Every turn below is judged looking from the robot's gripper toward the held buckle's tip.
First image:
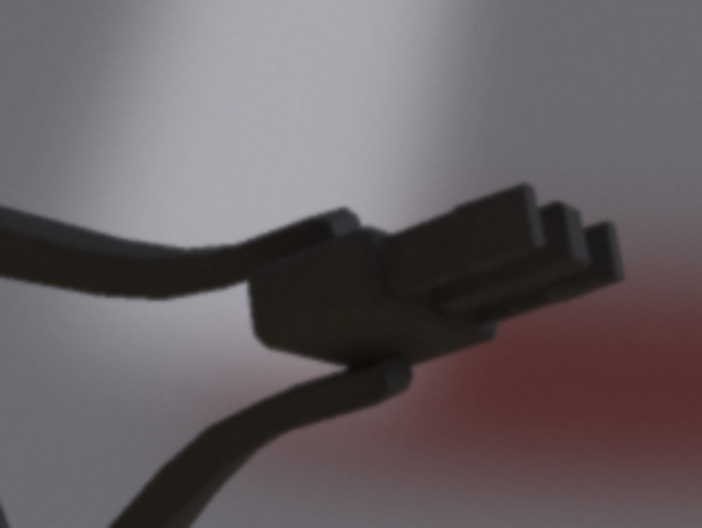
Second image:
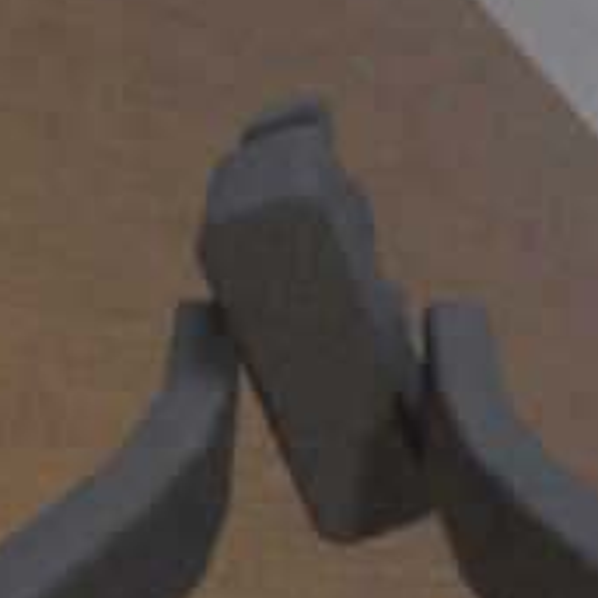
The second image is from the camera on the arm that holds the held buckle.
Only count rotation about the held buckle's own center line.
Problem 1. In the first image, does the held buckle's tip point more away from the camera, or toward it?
toward
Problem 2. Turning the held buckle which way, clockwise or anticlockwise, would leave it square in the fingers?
clockwise
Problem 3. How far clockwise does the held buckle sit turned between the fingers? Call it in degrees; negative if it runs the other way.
-22
